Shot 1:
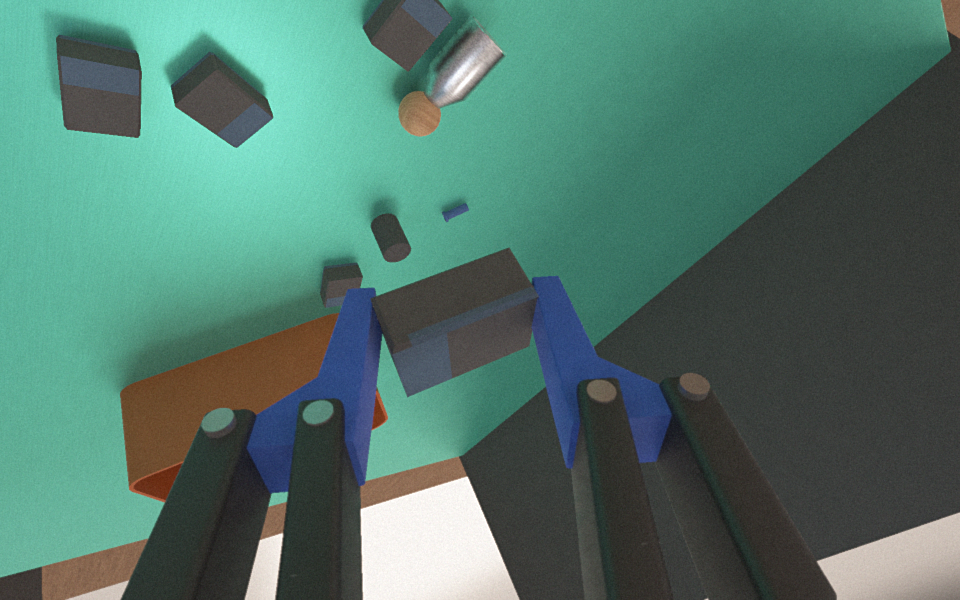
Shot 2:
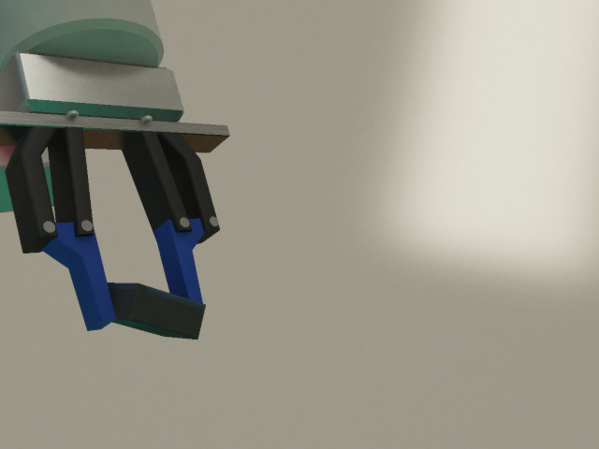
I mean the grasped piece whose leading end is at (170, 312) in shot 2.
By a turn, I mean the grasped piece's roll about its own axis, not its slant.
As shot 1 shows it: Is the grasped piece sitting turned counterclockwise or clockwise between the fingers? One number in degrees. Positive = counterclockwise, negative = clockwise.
19.8

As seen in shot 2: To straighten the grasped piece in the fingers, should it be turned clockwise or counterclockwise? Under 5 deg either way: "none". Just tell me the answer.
counterclockwise
